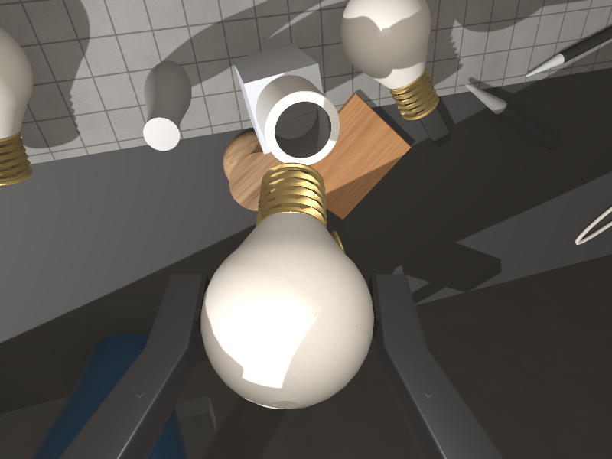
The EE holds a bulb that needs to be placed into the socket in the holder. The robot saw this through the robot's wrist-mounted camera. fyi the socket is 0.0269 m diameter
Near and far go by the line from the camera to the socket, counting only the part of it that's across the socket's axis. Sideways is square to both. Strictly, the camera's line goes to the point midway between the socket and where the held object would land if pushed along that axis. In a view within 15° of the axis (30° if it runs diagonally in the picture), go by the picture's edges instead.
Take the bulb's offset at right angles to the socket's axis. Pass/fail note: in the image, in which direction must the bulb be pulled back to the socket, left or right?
Right
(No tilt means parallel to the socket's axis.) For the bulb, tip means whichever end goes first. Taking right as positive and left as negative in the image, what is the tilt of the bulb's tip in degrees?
20°
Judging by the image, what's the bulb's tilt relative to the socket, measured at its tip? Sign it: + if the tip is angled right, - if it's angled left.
20°
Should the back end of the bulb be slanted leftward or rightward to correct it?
It should be slanted rightward.
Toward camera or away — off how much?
2.2 mm away from the camera.
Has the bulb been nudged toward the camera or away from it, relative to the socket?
Away from it
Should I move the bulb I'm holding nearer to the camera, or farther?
I should move it nearer.
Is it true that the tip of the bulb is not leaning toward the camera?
No
